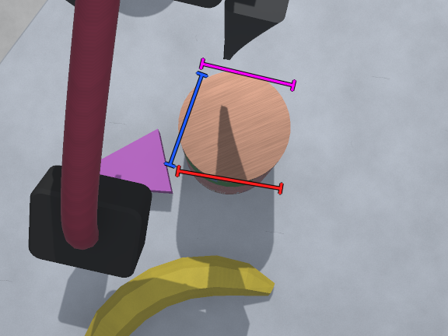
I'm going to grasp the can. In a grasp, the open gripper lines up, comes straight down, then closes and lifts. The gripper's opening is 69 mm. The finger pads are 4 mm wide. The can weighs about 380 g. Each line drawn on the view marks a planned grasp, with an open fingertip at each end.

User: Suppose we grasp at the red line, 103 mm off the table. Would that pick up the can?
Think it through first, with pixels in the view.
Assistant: Open fingertips: (178, 171) and (280, 188)
Way in: clear.
The fingers overlap it by 7 mm from their tips.
They meet a corner or a slope.
That's too steep for friction to hold.
Answer: No.
